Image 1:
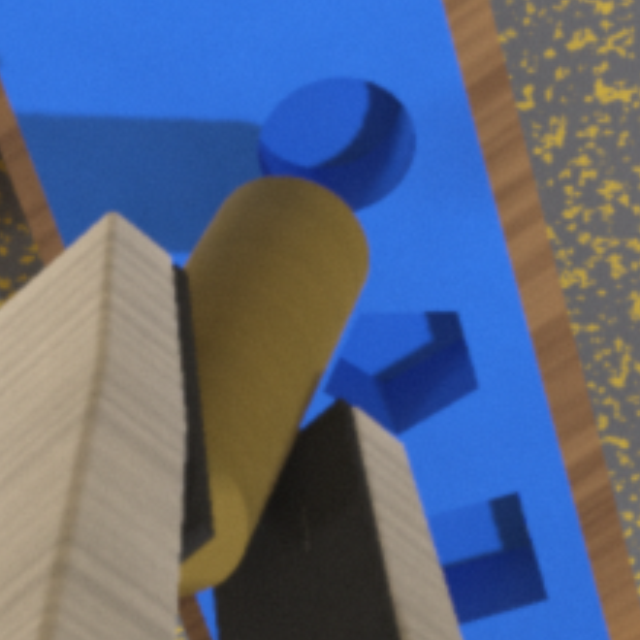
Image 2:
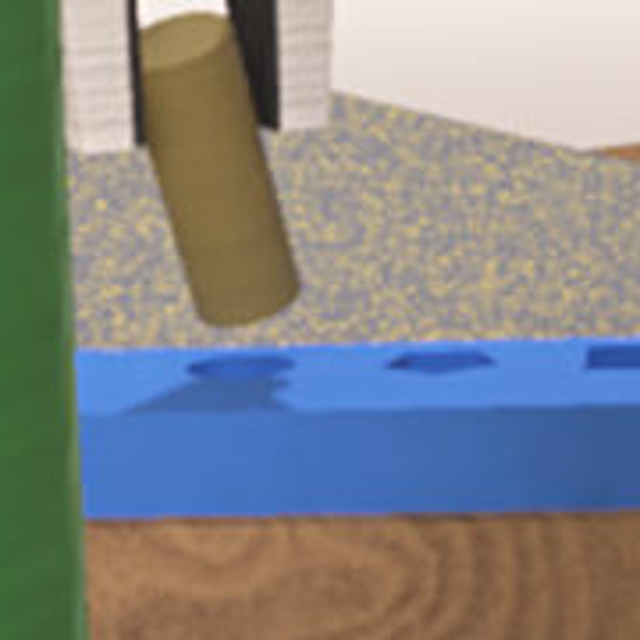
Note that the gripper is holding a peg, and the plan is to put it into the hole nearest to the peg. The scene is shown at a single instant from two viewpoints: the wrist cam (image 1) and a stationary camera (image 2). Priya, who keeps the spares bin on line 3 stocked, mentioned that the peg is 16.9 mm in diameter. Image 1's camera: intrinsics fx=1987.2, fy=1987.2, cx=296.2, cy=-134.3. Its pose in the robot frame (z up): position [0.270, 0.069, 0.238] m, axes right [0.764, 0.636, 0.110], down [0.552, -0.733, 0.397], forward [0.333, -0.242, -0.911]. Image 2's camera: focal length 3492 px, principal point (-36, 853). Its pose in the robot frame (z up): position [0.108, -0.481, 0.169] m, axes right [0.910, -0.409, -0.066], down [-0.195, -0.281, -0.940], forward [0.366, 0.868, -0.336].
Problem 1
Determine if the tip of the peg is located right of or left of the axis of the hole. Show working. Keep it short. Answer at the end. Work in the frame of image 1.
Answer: Tip at (290, 249), hole at (337, 147)
Gap along the axis ≈ 12.2 mm
Pushed straight in, it lands at (278, 185)
Its miss has a component of 65.5 px left
Scale that way ≈ 9.23 px/mm
Offset = 65.5 / 9.23 = 7.1 mm
Final answer: Left

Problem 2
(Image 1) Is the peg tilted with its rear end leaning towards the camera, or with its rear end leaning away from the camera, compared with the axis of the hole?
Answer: Towards

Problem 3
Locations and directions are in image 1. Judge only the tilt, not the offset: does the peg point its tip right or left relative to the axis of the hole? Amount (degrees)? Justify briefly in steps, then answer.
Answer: Tip at (290, 249)
20 mm back along its center line: (234, 353)
If it were straight, that would be at (313, 371)
The difference has a component of 73.3 px left
At about 10.66 px/mm, that's 73.3 / 10.66 = 6.9 mm
Its rear end leans asin(6.9 / 20) = 20° that way, so its tip points right
Final answer: 20° right

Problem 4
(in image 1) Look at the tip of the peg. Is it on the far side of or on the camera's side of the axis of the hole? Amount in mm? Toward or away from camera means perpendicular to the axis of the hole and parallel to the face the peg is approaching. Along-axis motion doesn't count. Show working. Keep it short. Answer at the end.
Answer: Image 1: tip at (290, 249), hole at (337, 147)
Image 2: tip at (248, 297), hole at (240, 366)
Let g be the gap along the axis, d the offset away from image 1's camera, and s the offset to the right in image 1
s ≈ -7.1 mm
In image 1 it looks 9.0 mm out along the axis: 0.54 g + 0.84 d + 0.03 s = 9.0
In image 2 it looks 10.4 mm out along the axis: 0.98 g - 0.04 d + 0.2 s = 10.4
Solving: g = 12.2 mm, d = 3.1 mm
Final answer: 3.1 mm to the far side
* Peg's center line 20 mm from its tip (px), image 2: (215, 184)
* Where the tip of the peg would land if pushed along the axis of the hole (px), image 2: (251, 376)

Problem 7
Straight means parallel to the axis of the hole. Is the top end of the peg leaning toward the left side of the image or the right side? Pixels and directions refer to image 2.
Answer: Left side

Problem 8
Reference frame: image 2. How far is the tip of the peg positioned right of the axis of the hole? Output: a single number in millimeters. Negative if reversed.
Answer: 1.6

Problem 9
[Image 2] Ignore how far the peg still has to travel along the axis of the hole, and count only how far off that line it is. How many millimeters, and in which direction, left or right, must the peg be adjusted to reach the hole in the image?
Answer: 1.6 mm, left
